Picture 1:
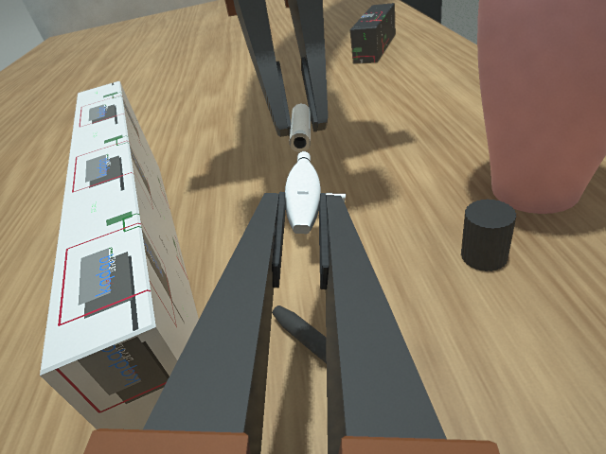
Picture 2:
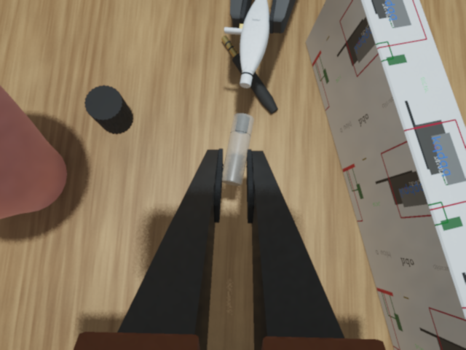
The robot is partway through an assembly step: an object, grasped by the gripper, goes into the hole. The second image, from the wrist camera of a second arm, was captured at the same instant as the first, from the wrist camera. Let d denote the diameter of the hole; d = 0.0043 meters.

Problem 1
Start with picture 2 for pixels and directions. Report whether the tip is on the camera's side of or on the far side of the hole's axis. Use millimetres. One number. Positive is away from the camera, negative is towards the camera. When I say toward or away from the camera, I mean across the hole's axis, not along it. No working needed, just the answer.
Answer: -1.1
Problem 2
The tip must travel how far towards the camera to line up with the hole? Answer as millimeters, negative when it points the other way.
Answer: -1.1
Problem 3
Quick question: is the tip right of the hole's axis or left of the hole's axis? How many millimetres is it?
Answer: left, 1.8 mm
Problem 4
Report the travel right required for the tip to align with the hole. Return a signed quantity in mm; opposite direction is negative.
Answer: 1.8
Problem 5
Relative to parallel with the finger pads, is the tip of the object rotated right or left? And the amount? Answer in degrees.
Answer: 0°
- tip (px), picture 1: (303, 157)
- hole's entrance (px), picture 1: (299, 142)
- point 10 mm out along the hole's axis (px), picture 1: (299, 158)
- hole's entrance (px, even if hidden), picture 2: (243, 117)
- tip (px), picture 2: (245, 85)
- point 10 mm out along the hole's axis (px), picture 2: (248, 91)
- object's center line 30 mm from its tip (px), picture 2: (259, 13)
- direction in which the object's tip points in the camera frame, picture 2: [-0.19, 0.96, -0.20]
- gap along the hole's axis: 11.6 mm
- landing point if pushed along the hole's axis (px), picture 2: (239, 115)
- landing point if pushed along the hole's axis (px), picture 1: (304, 139)
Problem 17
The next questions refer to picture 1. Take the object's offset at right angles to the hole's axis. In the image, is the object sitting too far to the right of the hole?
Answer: Yes
